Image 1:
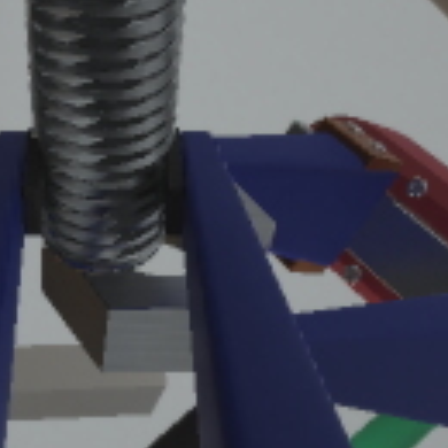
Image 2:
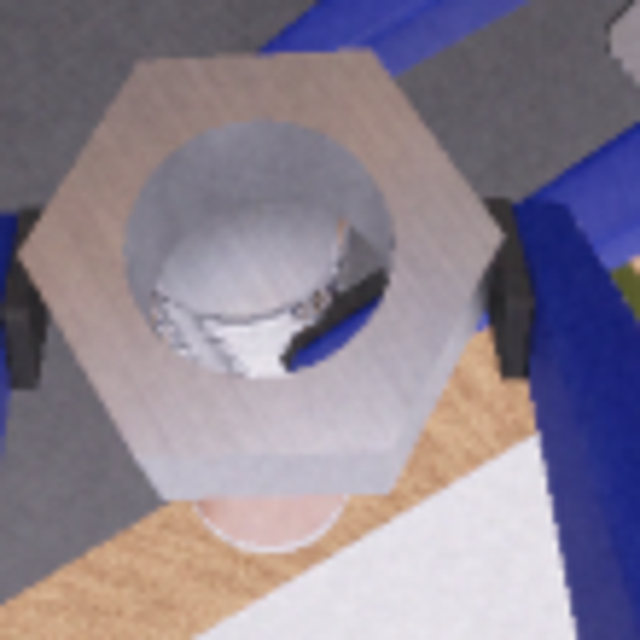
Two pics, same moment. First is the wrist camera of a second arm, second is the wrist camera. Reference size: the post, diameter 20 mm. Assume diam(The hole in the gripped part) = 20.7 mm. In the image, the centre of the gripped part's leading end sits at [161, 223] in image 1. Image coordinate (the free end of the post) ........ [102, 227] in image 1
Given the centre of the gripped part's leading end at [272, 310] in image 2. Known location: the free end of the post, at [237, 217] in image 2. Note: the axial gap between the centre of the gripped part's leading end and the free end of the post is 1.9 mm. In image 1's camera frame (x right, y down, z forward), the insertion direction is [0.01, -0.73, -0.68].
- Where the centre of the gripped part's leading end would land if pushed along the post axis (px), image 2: [272, 315]
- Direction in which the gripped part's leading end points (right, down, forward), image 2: [0.08, 0.37, 0.92]

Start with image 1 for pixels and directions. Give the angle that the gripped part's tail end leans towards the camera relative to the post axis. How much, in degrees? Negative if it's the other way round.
-0.6
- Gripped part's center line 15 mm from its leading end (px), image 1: [151, 281]
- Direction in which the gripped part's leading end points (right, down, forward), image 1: [0.07, -0.72, -0.69]
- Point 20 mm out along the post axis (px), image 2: [227, 137]

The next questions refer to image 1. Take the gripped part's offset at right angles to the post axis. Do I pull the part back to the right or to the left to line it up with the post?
left

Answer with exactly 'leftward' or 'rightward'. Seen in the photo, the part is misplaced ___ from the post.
rightward
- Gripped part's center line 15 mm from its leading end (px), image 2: [259, 253]
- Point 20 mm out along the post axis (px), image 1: [102, 306]
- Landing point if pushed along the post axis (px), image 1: [161, 215]

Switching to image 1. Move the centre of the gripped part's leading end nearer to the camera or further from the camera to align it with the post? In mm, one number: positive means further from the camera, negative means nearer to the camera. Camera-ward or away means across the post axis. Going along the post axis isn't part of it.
-3.0

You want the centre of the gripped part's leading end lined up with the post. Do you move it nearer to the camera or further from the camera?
Nearer

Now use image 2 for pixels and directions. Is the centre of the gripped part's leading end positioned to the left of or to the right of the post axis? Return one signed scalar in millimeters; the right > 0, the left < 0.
2.2

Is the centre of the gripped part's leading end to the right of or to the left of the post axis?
Right
